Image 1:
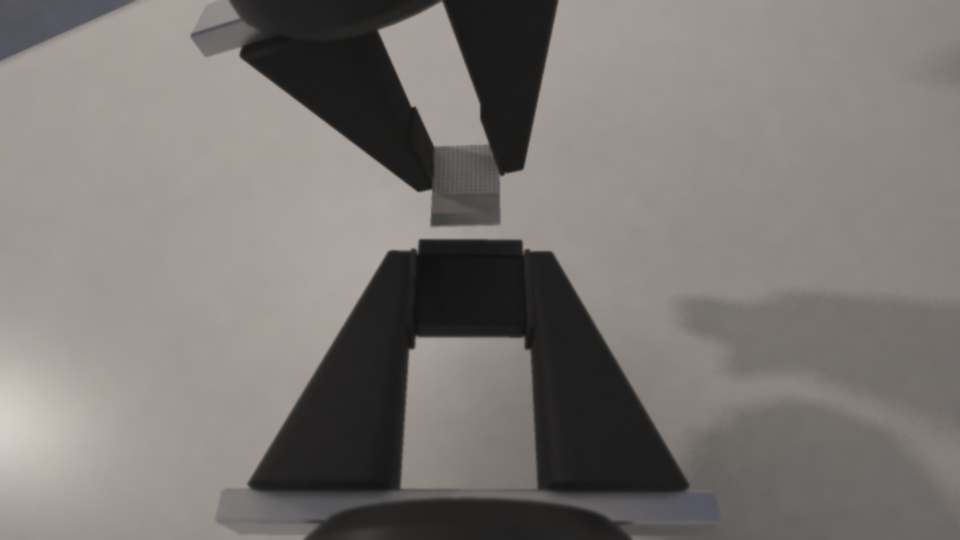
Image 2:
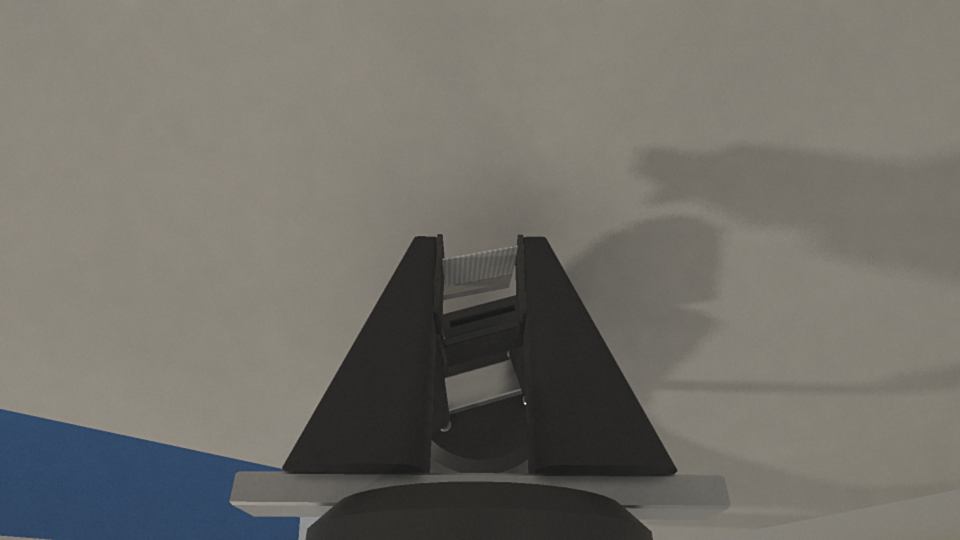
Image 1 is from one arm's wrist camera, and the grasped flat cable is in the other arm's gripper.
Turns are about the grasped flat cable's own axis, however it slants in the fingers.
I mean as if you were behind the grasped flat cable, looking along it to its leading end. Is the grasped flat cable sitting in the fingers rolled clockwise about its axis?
No
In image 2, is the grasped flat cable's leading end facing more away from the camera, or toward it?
Away
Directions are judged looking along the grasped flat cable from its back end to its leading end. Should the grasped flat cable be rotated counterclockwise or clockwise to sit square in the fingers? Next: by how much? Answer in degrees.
Clockwise, 12.8 deg
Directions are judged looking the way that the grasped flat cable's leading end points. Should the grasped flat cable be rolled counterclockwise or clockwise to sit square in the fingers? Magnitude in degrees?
Clockwise, 12.8 deg
